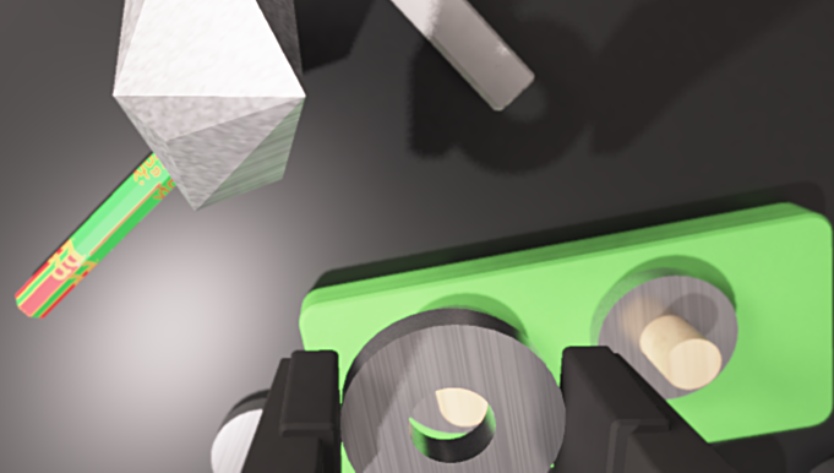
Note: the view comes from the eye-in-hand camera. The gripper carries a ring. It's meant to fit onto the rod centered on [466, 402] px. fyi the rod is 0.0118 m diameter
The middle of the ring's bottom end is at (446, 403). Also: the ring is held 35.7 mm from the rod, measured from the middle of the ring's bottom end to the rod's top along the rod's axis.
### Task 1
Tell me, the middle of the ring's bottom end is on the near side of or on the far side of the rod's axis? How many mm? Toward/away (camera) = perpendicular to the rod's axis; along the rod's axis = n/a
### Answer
27.0 mm to the near side
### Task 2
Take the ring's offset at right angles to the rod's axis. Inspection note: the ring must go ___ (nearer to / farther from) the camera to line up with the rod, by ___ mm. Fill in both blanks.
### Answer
Farther from, 27.0 mm
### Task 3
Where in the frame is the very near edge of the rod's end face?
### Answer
(460, 379)
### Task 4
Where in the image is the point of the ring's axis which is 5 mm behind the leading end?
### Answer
(451, 425)
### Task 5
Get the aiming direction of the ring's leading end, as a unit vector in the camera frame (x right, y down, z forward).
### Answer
[0.02, -0.25, 0.97]
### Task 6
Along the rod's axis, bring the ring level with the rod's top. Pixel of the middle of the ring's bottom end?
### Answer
(418, 297)
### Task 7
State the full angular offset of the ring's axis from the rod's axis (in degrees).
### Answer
0
